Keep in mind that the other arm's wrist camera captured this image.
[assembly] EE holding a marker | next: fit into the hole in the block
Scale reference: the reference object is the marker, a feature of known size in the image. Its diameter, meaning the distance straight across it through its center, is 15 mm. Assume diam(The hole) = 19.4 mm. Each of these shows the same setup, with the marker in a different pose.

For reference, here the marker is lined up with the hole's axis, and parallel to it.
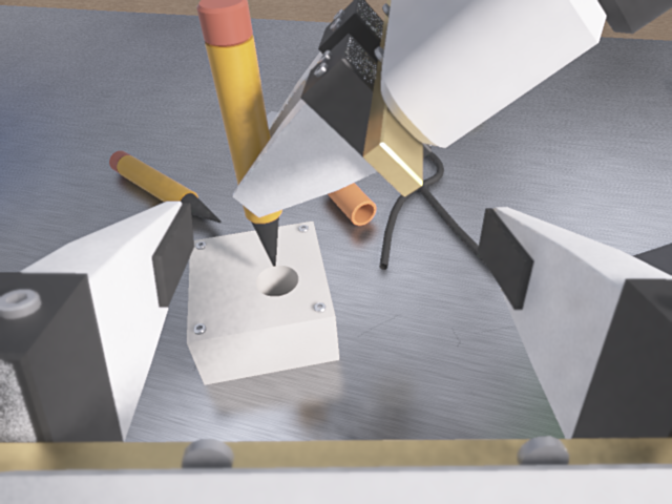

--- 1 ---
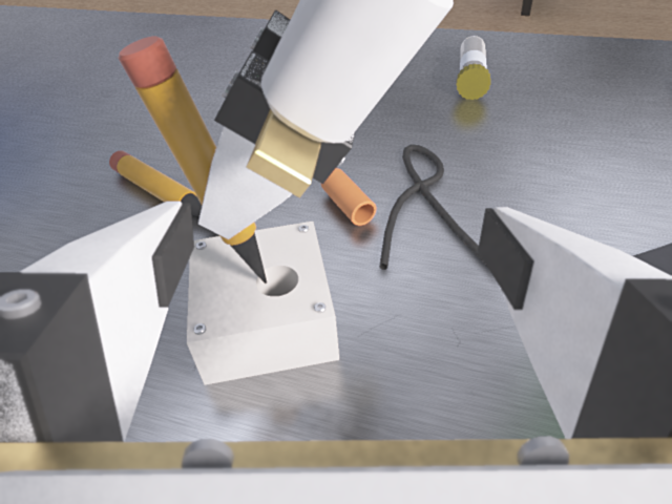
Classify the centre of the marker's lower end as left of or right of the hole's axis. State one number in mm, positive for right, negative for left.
-5.3

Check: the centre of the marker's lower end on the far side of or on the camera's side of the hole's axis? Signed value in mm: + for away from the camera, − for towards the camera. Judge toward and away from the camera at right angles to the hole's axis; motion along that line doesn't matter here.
-0.1

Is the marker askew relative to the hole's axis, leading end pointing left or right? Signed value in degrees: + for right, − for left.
12

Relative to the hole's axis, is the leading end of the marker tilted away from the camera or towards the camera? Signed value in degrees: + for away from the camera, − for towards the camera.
-4
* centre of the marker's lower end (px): (265, 282)

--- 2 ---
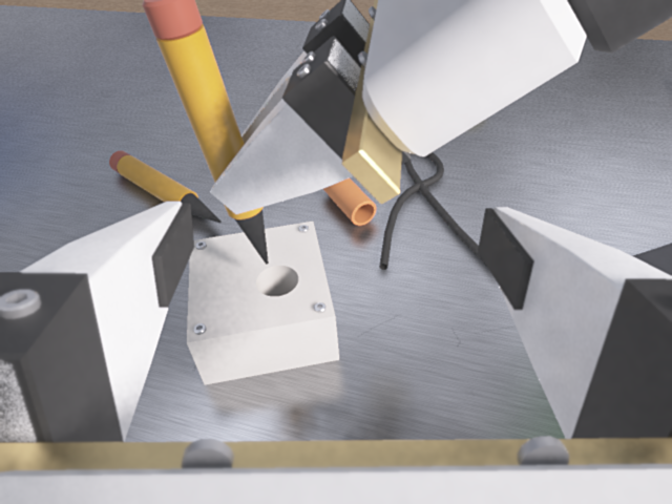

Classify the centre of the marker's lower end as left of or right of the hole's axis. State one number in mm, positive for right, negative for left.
-2.9

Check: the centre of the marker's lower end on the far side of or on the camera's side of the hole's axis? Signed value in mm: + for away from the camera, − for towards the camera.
-1.1

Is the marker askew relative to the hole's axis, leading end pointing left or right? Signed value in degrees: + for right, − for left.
7

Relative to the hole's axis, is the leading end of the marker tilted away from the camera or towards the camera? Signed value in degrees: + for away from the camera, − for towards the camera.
-3
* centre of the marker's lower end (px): (266, 263)

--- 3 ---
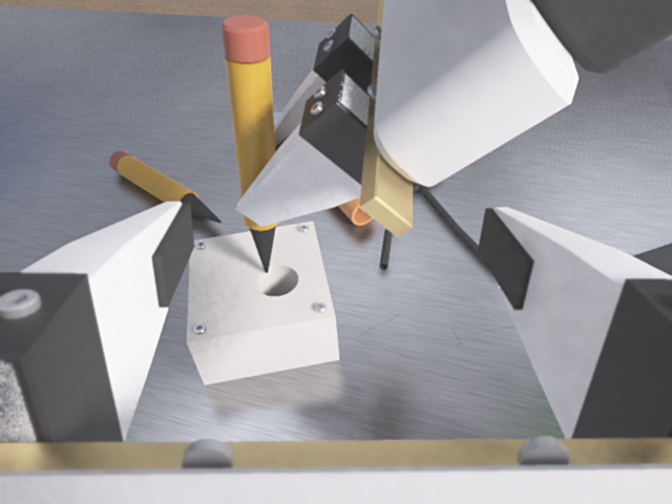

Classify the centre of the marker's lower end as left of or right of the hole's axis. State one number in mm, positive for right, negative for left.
-4.0

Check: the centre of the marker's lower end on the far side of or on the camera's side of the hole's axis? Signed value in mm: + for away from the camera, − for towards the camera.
6.2

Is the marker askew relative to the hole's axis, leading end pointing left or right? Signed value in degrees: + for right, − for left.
-5

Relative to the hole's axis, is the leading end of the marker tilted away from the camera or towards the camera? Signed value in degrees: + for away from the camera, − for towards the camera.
-1
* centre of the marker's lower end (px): (266, 272)

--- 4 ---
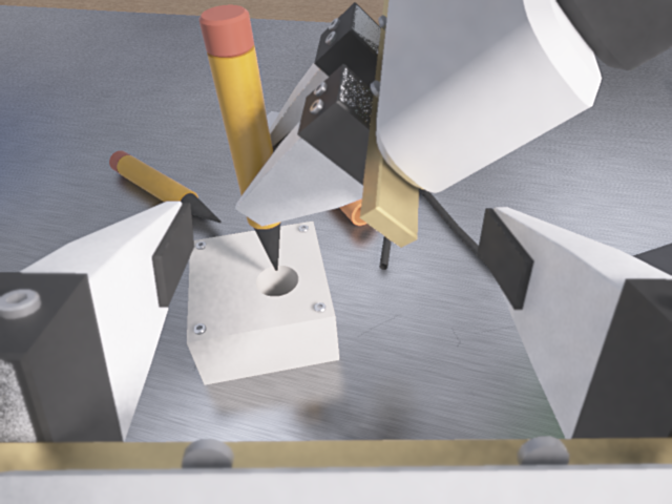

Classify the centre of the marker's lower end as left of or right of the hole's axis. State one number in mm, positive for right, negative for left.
0.5

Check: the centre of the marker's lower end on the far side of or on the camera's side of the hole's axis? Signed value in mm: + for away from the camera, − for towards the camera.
0.6

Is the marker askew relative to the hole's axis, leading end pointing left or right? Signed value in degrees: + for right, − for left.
0

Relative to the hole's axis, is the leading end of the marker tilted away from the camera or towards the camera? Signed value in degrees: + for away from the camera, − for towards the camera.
0
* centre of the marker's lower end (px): (276, 269)

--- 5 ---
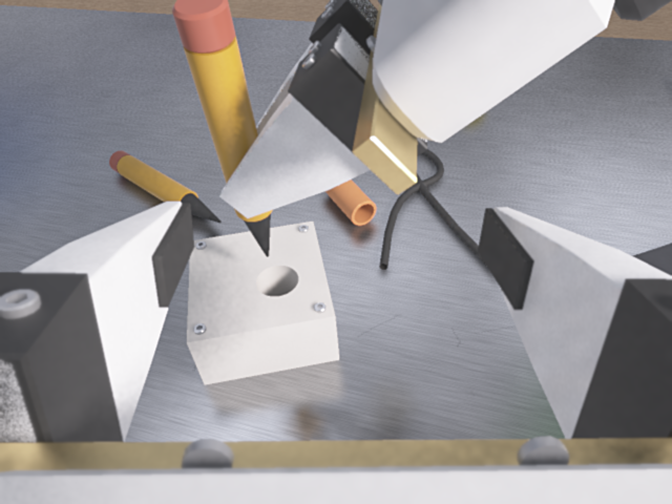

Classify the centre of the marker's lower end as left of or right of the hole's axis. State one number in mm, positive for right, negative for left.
-2.0

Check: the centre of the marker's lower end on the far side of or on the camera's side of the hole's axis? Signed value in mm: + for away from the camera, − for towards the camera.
0.7

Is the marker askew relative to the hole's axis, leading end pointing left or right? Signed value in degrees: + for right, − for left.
2

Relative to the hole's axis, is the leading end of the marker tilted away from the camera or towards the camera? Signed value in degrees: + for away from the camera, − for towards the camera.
8
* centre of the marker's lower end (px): (267, 255)

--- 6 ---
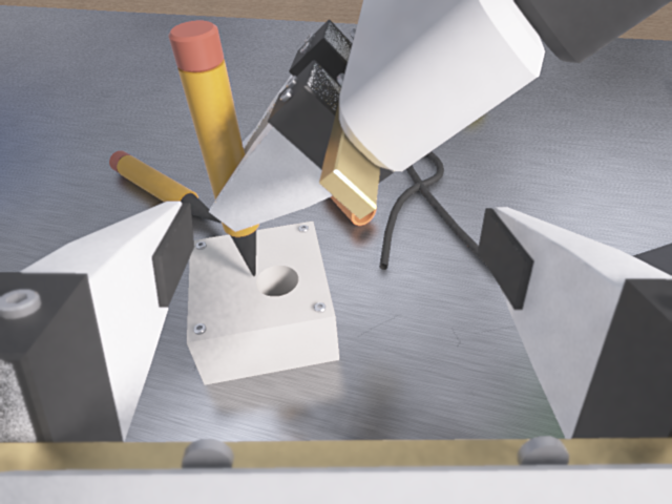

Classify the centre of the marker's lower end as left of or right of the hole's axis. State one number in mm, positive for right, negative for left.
-9.6

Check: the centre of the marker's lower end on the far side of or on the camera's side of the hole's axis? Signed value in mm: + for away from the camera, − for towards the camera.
4.5

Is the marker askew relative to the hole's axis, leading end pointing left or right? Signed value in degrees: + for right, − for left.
0

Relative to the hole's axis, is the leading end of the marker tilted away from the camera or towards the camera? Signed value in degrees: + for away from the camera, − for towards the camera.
1
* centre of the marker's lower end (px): (254, 275)

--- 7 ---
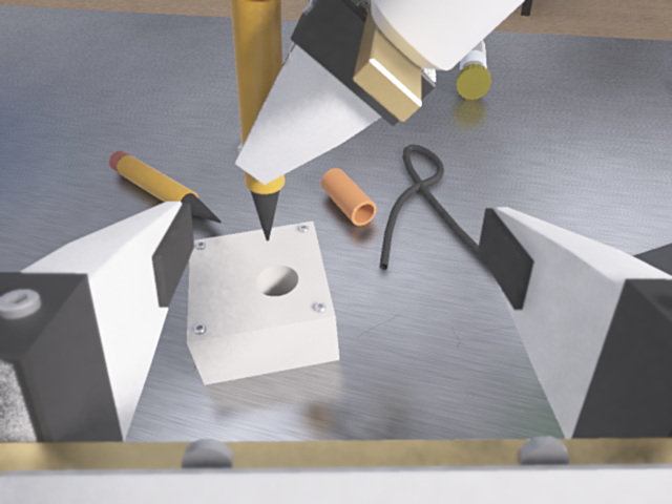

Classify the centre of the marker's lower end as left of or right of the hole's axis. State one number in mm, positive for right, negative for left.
-0.7

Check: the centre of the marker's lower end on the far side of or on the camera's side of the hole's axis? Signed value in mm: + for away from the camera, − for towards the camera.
2.9

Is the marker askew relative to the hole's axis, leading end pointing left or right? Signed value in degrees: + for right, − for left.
-6

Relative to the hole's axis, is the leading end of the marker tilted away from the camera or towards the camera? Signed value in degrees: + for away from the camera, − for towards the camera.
2
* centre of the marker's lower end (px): (267, 240)
